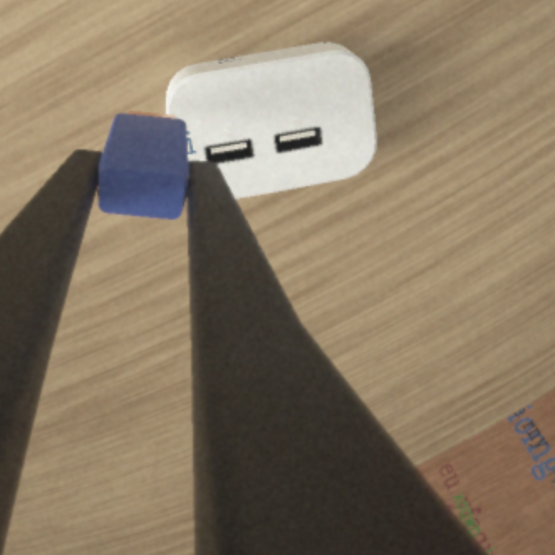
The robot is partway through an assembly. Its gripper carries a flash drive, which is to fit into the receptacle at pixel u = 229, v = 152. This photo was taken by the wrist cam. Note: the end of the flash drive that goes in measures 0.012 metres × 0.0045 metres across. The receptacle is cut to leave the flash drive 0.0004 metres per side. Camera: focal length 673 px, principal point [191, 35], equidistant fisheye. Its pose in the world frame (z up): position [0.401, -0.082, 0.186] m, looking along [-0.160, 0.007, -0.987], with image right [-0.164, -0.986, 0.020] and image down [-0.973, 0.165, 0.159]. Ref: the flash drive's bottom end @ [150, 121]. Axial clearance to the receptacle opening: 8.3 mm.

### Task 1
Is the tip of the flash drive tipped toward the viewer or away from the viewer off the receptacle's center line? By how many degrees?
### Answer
0 degrees
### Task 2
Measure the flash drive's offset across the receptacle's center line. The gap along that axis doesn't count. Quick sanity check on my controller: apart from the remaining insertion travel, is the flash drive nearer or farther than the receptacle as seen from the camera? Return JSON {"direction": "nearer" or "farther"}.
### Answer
{"direction": "nearer"}
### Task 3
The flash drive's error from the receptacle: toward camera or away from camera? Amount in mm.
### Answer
Toward camera, 12.6 mm.
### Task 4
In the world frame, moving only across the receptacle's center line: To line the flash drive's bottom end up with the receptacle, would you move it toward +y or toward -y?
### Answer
-y
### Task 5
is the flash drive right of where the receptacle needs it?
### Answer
no
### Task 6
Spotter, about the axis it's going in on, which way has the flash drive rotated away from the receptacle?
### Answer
Clockwise
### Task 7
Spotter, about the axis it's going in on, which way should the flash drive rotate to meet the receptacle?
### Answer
Counterclockwise
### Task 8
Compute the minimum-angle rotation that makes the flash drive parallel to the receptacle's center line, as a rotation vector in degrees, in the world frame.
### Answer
[0, 0, 0]
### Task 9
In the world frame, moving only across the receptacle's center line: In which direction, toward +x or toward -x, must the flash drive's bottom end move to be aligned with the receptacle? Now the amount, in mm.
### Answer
14.6 mm -x
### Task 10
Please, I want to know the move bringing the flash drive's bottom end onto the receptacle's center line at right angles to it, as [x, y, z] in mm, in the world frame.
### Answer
[-14.6, -18.5, 0.0]
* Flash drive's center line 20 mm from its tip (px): [147, 146]
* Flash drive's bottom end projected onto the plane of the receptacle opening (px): [152, 112]
